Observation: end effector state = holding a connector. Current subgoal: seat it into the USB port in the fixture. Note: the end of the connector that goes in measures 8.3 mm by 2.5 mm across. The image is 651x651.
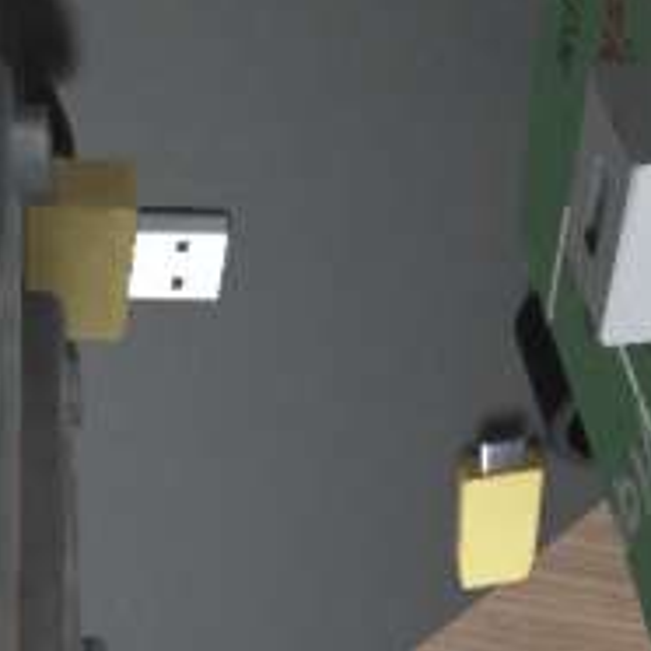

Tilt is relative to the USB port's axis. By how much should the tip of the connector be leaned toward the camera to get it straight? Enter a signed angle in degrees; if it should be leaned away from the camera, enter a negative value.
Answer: 6°
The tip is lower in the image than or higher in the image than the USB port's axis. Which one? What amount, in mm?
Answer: Lower, 1 mm
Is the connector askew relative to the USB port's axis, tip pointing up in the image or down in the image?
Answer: Down
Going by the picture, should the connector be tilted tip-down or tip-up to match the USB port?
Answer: tip-up
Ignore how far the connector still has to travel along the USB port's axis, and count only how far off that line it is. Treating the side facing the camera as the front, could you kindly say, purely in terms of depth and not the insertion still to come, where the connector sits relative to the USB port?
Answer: Behind it
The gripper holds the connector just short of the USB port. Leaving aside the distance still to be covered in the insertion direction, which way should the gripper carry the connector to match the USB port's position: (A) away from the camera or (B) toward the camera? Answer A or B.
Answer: B
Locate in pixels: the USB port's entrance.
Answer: (595, 208)
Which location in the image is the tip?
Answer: (223, 255)
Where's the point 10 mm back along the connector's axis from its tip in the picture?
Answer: (88, 251)
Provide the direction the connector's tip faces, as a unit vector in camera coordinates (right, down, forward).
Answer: [1.00, 0.03, 0.02]
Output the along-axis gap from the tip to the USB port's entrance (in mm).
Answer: 28 mm
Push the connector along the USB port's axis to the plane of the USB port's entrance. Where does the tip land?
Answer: (583, 222)
